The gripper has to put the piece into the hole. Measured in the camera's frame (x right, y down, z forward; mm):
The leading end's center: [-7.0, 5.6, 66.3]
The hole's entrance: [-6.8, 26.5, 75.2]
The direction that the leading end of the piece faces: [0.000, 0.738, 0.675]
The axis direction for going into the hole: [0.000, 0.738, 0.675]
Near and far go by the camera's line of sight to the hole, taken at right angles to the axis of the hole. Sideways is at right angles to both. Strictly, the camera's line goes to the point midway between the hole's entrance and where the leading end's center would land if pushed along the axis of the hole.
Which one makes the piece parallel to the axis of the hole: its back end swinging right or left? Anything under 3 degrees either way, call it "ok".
ok
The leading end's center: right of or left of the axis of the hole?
Right
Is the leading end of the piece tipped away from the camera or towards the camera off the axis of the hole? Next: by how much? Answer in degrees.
0 degrees
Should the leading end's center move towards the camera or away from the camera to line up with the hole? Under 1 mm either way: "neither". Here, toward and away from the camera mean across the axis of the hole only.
Towards
